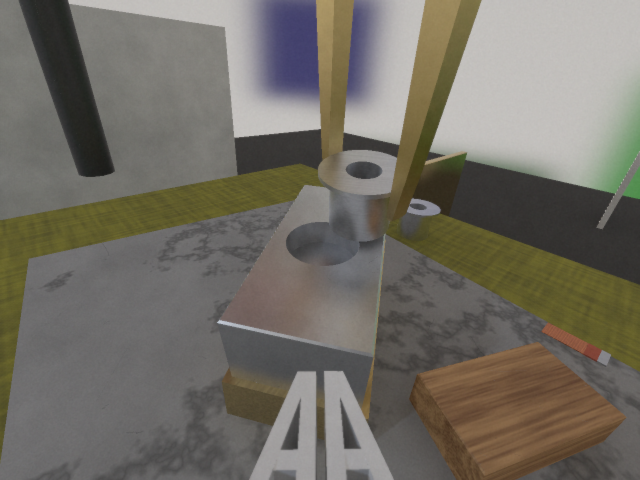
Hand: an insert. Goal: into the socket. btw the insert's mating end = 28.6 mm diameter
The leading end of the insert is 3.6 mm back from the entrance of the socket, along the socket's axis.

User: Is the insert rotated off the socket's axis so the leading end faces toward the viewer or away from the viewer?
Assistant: away
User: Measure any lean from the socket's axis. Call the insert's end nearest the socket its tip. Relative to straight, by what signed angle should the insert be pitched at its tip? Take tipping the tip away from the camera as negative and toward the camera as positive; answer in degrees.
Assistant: +5°
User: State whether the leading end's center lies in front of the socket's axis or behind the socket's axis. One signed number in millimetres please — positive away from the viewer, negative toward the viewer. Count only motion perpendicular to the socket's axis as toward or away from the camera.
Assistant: 13.6
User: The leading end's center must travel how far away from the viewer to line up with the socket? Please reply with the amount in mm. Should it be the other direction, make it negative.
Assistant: -13.6
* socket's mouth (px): [322, 241]
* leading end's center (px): [358, 221]
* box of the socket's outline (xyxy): [285, 222, 359, 265]
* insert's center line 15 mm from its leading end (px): [361, 195]
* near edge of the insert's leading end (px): [358, 241]
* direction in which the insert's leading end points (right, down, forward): [0.00, 0.75, 0.66]
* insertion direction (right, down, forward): [-0.03, 0.81, 0.59]
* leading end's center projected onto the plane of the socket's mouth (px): [357, 227]
